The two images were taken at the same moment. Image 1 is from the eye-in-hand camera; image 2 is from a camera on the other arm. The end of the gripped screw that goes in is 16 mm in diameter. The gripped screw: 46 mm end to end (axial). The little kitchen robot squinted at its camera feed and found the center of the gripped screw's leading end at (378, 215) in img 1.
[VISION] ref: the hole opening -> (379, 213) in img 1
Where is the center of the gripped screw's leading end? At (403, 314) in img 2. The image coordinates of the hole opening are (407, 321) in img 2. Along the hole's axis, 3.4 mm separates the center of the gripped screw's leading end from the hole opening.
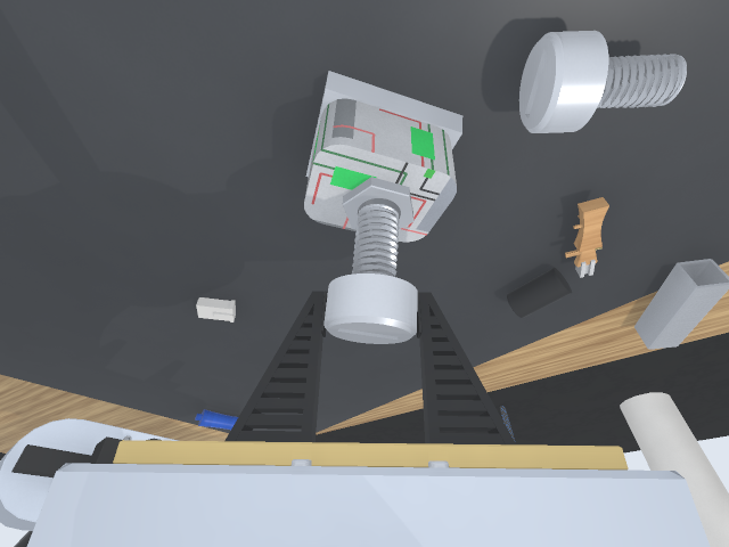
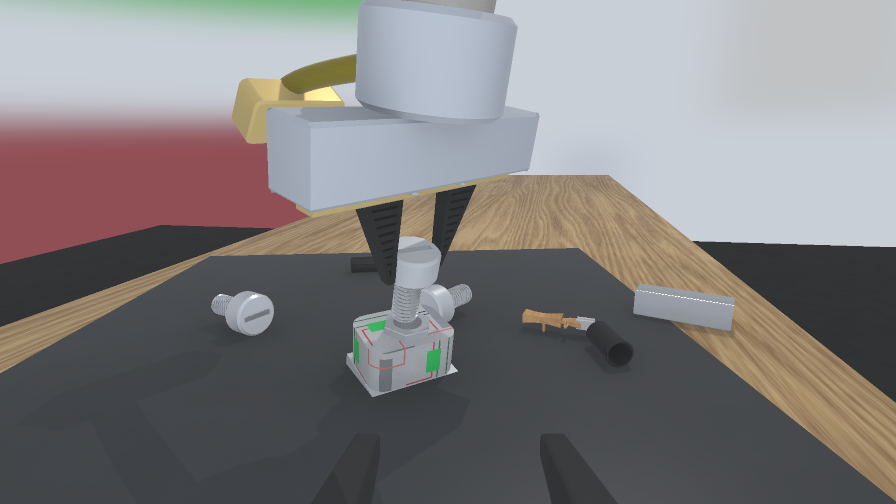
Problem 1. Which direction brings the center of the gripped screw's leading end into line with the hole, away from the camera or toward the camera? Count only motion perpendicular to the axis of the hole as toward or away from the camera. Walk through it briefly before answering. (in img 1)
Img 1: tip at (378, 215), hole at (379, 213)
Img 2: tip at (403, 314), hole at (407, 321)
Let g be the gap along the axis, d the offset away from img 1's camera, and s the offset to the right in img 1
s ≈ -0.2 mm
In img 1 it looks 0.4 mm out along the axis: 0.74 g + 0.67 d = 0.4
In img 2 it looks 4.0 mm out along the axis: 0.84 g - 0.38 d + 0.38 s = 4.0
Solving: g = 3.4 mm, d = -3.2 mm
So: away
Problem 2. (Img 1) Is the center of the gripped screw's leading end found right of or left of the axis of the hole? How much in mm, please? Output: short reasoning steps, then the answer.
Tip at (378, 215), hole at (379, 213)
Gap along the axis ≈ 3.4 mm
Pushed straight in, it lands at (378, 208)
Its miss has a component of 0.5 px left
Scale that way ≈ 2.61 px/mm
Offset = 0.5 / 2.61 = 0.2 mm
So: left, 0.2 mm
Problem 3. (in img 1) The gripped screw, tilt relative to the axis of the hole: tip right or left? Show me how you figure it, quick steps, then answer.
Tip at (378, 215)
30 mm back along its center line: (373, 289)
If it were straight, that would be at (376, 283)
The difference has a component of 3.8 px left
At about 2.96 px/mm, that's 3.8 / 2.96 = 1.3 mm
Its tail end leans asin(1.3 / 30) = 2° that way, so its tip points right
So: right
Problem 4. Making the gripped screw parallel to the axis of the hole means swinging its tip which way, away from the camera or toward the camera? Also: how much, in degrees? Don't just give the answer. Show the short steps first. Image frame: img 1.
Tip at (378, 215)
30 mm back along its center line: (373, 289)
If it were straight, that would be at (376, 283)
The difference has a component of 7.2 px away from the camera
At about 1.52 px/mm, that's 7.2 / 1.52 = 4.7 mm
Its tail end leans asin(4.7 / 30) = 9° that way, so its tip points toward the camera
So: away, 9°
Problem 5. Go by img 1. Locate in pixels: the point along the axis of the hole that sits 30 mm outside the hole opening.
(377, 279)
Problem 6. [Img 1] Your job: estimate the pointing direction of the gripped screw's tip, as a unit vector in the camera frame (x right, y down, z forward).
[0.07, -0.92, 0.38]
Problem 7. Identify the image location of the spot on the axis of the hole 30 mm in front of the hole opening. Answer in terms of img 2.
(409, 276)
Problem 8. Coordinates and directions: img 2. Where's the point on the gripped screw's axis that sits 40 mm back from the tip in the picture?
(412, 258)
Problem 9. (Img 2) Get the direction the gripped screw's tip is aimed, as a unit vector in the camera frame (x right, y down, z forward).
[-0.17, 0.84, 0.52]
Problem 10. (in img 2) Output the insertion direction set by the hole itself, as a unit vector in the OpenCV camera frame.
[-0.08, 0.91, 0.40]
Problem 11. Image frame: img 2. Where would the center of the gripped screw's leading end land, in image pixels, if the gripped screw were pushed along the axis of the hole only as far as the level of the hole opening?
(403, 319)
